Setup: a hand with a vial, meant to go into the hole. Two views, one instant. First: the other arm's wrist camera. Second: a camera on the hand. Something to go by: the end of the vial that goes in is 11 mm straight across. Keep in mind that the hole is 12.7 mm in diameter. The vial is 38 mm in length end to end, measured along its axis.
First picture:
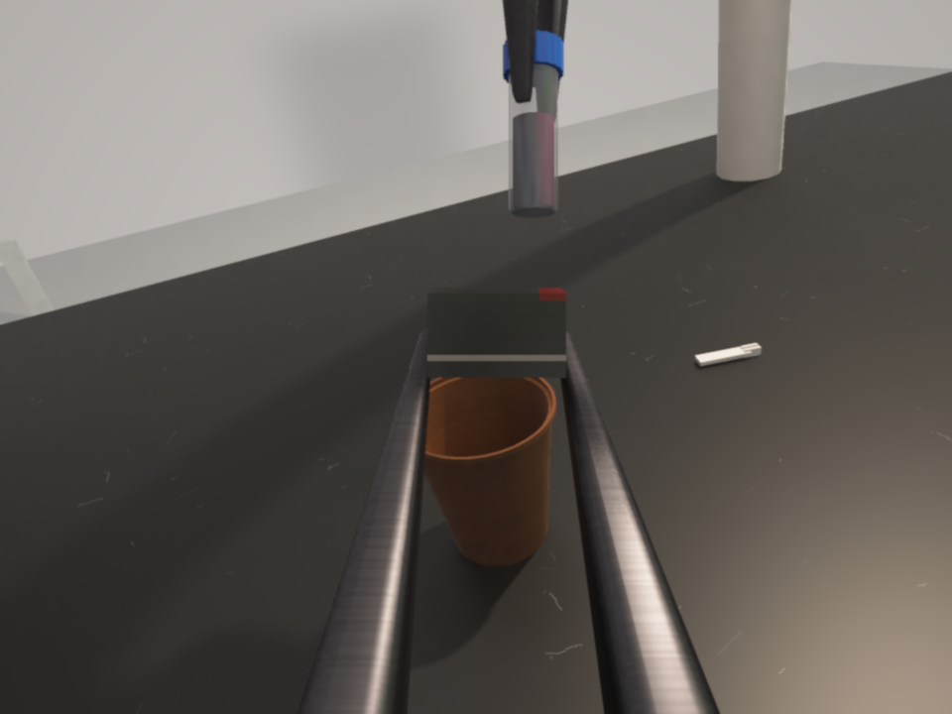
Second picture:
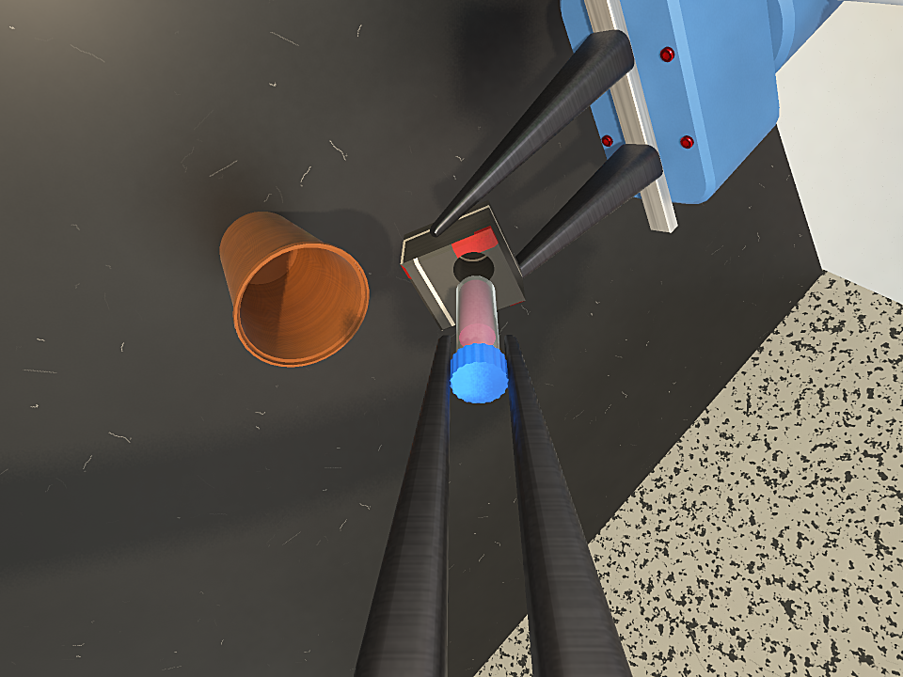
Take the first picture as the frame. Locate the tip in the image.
(533, 212)

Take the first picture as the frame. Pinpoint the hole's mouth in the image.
(513, 292)

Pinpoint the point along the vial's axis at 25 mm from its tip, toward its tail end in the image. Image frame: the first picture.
(533, 101)

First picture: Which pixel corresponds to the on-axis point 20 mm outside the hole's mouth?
(513, 204)

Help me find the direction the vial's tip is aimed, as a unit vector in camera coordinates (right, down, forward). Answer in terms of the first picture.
[0.00, 1.00, -0.01]

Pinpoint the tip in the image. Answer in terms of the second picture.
(475, 290)

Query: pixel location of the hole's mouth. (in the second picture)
(473, 269)

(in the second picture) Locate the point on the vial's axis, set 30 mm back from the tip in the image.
(478, 361)

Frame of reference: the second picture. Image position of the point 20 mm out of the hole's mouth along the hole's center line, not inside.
(475, 308)

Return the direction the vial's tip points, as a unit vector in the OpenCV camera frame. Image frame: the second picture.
[0.01, -0.64, 0.77]

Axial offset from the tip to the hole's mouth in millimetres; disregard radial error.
18 mm

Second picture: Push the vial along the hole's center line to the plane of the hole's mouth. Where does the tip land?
(474, 256)

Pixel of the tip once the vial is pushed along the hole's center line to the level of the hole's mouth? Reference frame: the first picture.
(533, 291)

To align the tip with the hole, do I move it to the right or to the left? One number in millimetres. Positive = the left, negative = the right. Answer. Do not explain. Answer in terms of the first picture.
4

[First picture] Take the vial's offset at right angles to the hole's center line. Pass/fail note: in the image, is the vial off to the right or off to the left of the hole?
Off to the right

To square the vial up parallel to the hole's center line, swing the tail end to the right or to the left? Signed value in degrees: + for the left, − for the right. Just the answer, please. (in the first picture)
0

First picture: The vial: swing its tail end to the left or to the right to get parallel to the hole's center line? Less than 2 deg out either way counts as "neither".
neither

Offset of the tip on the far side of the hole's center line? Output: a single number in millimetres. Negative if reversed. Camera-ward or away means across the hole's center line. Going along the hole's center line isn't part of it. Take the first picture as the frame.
-2
